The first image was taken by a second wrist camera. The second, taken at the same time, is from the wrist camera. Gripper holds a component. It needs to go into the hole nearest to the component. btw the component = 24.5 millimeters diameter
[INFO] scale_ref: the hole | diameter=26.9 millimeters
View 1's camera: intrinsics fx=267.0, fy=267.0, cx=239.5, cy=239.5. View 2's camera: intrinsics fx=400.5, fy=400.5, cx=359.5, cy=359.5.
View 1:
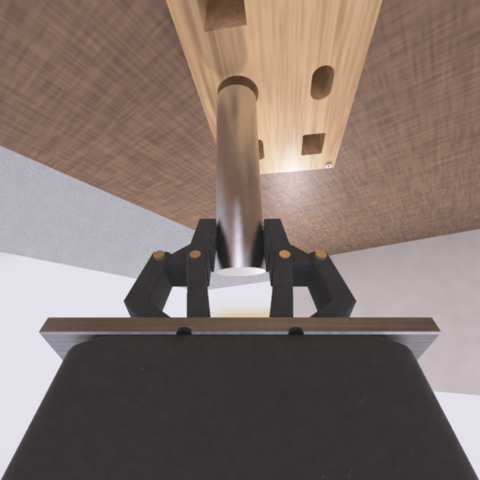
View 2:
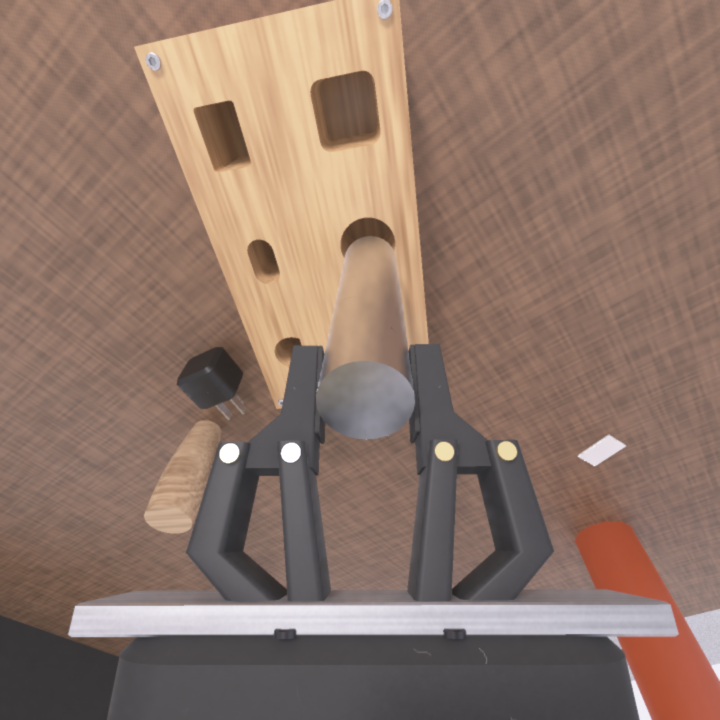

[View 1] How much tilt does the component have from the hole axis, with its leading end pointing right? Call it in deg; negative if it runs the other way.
-2

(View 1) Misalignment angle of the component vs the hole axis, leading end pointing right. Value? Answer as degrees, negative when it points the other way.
-2

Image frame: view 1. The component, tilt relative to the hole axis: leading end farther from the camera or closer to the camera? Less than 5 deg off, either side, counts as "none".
none

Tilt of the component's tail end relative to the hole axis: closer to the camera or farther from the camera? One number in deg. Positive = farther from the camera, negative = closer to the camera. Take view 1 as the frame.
+3

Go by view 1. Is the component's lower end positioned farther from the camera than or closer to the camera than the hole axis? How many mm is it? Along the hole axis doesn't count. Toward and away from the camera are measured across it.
4 mm closer
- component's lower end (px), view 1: [236, 101]
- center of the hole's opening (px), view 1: [237, 94]
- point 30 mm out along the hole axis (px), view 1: [237, 131]
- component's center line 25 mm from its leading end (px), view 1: [237, 135]
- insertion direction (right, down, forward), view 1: [0.00, -0.94, 0.35]
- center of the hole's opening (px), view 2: [367, 245]
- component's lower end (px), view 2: [370, 262]
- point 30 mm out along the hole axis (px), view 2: [368, 270]
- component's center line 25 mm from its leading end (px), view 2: [369, 281]
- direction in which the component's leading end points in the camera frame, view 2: [0.03, -0.53, 0.85]
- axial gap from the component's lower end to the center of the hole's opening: 11 mm
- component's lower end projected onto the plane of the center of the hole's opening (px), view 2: [369, 254]
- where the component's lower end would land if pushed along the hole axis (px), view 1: [236, 88]
